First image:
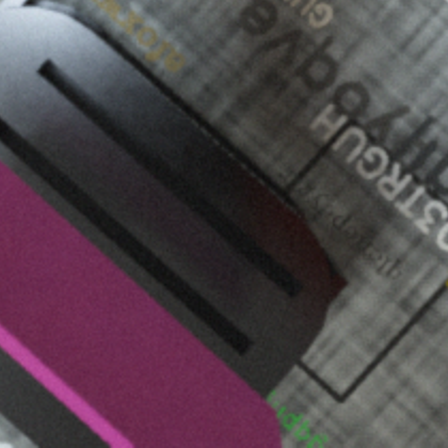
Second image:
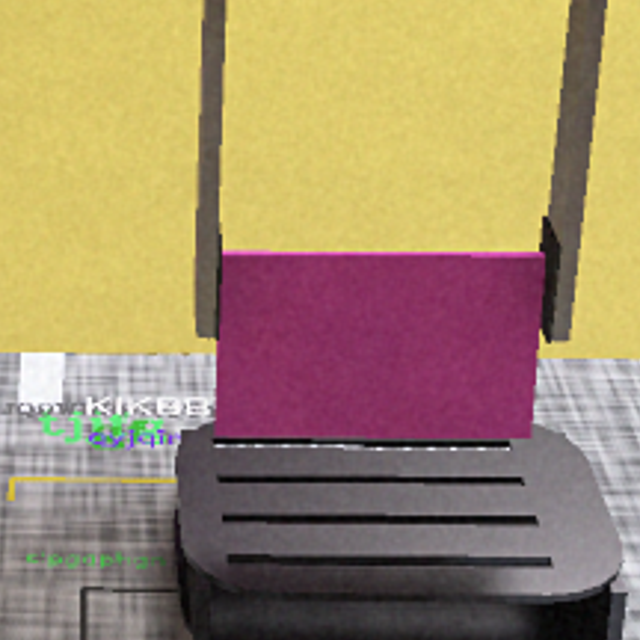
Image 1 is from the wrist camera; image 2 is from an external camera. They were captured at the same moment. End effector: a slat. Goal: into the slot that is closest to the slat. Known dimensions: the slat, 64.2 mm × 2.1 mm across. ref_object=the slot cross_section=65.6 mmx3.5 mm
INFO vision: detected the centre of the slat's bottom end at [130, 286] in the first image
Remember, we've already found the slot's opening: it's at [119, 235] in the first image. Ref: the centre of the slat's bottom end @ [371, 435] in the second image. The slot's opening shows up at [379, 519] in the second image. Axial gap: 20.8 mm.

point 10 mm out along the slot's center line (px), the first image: [118, 254]
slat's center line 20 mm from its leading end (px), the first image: [121, 347]
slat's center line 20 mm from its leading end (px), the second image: [376, 347]
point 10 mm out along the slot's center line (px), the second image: [382, 479]
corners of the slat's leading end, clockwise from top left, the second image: [217, 432], [526, 434], [528, 439], [218, 437]
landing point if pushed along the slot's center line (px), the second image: [365, 520]
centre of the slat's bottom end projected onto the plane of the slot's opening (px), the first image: [132, 243]

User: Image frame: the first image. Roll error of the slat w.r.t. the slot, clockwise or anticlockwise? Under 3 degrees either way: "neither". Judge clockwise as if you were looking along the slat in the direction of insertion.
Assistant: neither

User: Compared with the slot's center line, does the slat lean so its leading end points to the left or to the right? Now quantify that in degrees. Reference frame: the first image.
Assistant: 2 degrees right

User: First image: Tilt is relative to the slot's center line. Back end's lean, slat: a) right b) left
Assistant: b

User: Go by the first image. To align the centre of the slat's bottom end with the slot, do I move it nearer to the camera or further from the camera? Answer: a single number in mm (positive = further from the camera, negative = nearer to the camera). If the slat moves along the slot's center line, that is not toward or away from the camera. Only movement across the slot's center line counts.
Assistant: -1

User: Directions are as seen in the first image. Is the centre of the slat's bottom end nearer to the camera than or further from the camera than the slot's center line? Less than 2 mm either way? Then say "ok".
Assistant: ok

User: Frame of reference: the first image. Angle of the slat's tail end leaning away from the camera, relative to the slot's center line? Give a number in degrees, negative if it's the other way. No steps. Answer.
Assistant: 3

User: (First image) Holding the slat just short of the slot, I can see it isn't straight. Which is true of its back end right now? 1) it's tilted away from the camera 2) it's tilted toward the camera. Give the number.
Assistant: 1

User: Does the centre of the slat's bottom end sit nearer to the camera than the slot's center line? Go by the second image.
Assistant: yes
